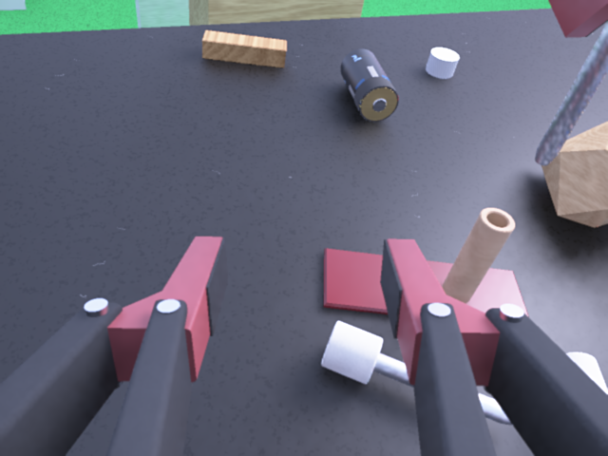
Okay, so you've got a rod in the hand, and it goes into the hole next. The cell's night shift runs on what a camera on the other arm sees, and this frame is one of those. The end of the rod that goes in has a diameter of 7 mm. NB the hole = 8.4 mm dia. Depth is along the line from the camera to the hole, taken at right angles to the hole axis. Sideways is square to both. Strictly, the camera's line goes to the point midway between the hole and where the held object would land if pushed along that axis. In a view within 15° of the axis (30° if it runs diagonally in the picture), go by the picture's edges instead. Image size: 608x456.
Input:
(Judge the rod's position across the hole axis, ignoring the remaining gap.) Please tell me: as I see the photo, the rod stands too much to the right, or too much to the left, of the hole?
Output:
Too much to the right
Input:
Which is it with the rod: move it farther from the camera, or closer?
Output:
Move it closer to the camera, 5.8 mm.
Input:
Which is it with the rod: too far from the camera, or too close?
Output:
Too far from the camera, 5.8 mm.
